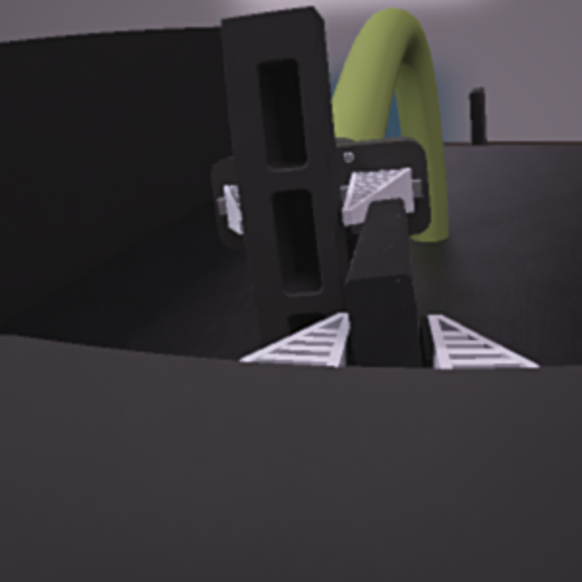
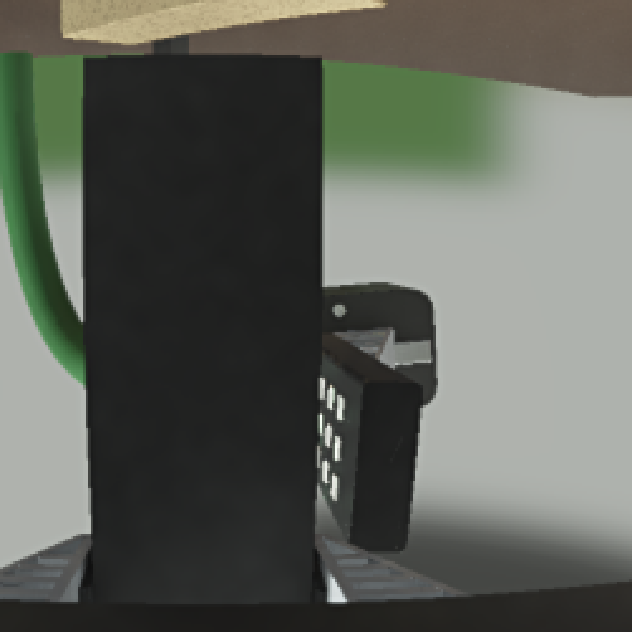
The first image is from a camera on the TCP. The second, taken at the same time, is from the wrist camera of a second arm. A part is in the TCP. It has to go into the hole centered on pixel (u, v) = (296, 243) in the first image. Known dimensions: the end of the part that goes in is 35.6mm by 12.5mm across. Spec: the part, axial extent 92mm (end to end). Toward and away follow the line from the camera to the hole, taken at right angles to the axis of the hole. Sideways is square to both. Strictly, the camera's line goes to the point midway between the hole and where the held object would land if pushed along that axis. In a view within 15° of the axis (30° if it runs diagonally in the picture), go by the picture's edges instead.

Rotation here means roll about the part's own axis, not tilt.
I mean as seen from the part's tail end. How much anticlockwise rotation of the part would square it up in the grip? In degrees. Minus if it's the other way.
-8
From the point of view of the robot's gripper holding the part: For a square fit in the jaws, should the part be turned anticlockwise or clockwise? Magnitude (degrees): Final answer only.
8° clockwise
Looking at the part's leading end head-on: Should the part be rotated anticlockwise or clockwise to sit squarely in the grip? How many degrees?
8° anticlockwise
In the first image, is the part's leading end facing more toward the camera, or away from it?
away
